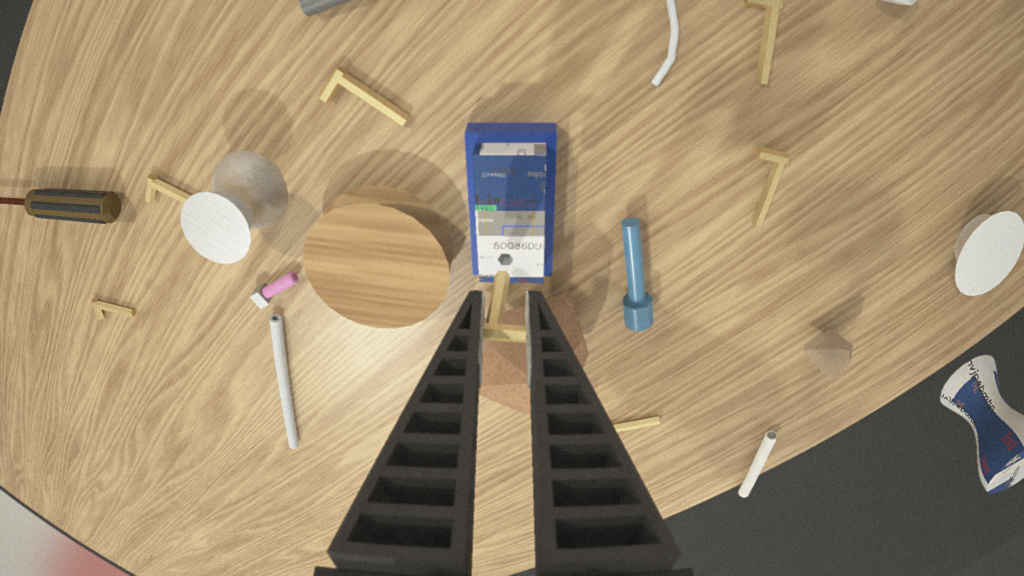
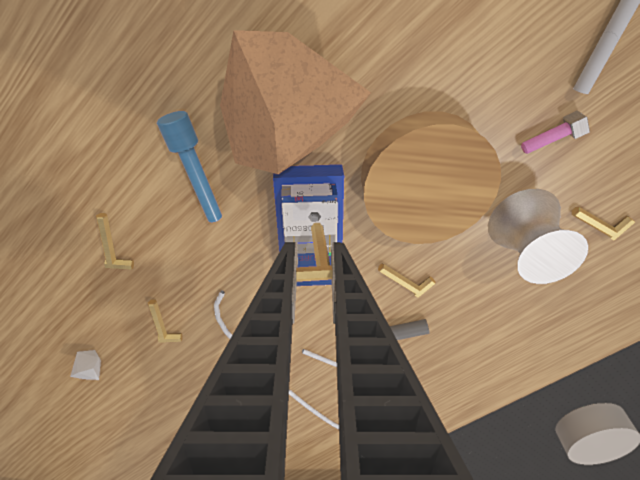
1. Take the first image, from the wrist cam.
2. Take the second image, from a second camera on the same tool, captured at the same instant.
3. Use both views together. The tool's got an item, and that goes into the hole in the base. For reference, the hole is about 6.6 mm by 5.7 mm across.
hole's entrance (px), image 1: [505, 259]
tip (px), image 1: [502, 275]
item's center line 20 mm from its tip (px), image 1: [496, 307]
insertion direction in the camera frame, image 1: [0.04, -0.60, 0.80]
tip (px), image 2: [316, 226]
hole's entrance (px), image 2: [314, 216]
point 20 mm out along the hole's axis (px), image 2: [316, 241]
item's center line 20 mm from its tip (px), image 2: [321, 252]
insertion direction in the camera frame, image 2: [-0.05, -0.60, 0.80]
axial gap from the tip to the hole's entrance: 10 mm
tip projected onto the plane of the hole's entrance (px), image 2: [316, 215]
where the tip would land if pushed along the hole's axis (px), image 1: [503, 261]

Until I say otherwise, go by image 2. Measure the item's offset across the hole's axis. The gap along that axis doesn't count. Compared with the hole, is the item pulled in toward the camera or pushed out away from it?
Pulled in

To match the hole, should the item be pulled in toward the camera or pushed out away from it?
Pushed out

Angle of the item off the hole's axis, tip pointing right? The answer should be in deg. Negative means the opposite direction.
-3.1

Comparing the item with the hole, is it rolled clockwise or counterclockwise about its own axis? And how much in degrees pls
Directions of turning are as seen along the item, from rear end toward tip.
clockwise, 1.4°

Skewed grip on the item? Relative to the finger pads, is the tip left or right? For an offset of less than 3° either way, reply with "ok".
left
